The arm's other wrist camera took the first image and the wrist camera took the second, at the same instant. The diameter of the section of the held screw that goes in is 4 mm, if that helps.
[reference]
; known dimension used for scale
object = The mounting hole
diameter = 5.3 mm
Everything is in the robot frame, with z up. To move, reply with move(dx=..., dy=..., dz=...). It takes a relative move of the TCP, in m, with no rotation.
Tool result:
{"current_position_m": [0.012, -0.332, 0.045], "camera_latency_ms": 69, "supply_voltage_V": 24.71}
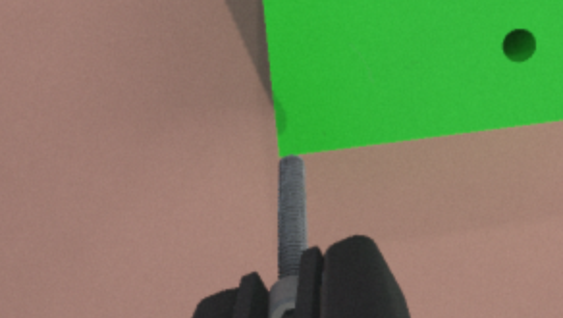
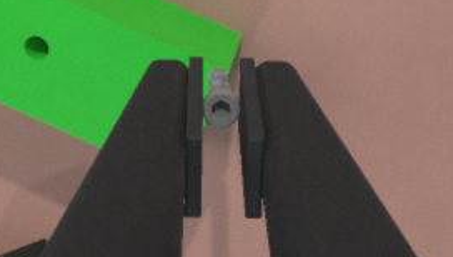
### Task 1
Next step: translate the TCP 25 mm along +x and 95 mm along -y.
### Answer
move(dx=0.025, dy=-0.095, dz=0.000)
